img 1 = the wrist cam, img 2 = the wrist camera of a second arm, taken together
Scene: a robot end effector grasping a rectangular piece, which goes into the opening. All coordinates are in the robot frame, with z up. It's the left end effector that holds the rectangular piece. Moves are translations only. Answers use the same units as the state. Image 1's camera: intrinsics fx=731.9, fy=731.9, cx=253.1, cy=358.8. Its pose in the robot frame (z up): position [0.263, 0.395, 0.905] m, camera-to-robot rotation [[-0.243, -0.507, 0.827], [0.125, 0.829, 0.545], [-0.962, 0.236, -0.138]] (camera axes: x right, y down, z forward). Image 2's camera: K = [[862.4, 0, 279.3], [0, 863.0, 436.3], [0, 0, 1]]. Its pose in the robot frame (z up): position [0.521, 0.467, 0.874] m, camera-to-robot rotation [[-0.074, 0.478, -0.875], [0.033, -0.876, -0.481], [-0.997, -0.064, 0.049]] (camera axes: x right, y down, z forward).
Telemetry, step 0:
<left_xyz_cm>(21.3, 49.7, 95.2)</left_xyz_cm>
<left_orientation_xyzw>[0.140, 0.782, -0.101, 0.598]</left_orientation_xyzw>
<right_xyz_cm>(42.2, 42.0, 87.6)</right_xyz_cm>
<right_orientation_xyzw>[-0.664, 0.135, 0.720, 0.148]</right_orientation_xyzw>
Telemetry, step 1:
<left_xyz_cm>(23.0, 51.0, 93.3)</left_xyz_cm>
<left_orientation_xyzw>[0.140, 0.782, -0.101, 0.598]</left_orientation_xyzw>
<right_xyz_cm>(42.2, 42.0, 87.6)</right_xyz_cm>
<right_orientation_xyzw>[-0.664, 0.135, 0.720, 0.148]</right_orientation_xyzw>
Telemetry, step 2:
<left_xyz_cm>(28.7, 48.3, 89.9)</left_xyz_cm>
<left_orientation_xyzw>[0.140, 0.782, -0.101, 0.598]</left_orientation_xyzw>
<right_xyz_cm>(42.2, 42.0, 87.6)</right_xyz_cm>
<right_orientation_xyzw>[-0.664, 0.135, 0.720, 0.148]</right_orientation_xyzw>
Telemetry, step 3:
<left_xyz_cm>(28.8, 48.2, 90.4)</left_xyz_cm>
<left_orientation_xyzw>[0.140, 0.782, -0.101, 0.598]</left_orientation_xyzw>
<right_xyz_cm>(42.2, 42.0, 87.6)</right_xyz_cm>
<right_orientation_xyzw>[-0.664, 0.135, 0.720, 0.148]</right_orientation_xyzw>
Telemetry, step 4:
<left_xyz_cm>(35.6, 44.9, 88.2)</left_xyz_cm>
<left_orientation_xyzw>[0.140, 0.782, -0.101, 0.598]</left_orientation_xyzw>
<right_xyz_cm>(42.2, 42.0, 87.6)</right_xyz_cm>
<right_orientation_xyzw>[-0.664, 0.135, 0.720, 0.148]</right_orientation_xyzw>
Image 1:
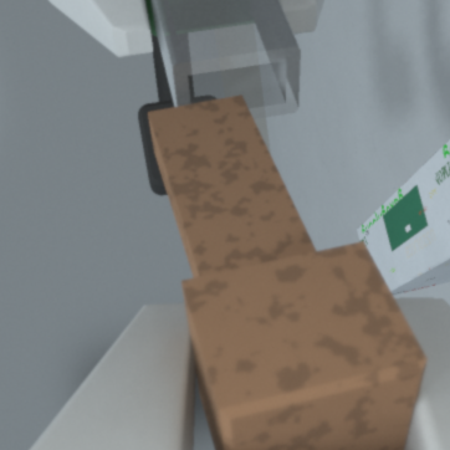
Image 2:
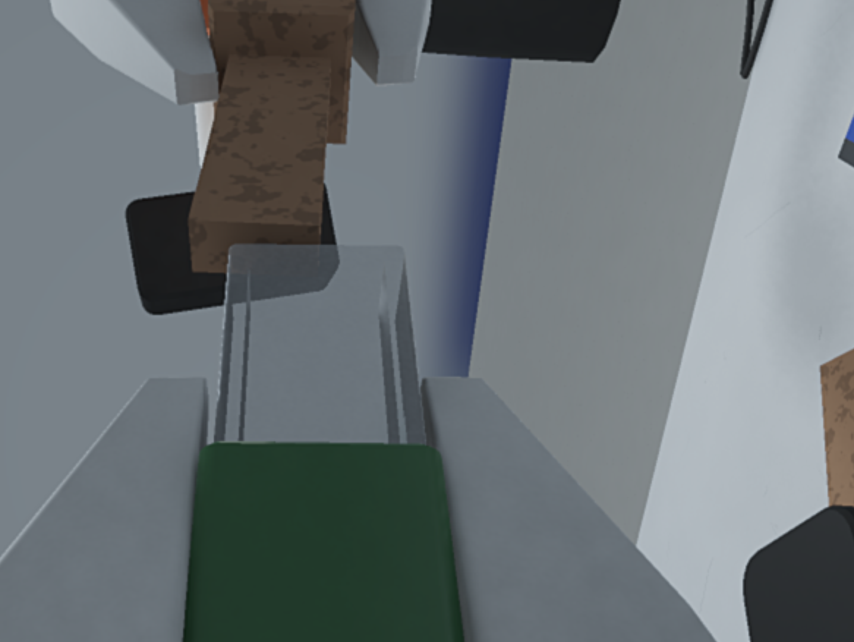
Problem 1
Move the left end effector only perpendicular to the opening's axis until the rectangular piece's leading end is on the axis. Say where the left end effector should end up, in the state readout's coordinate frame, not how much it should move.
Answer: (35.4, 44.5, 87.3)
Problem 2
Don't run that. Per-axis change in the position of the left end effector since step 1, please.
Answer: (12.6, -6.1, -5.1)
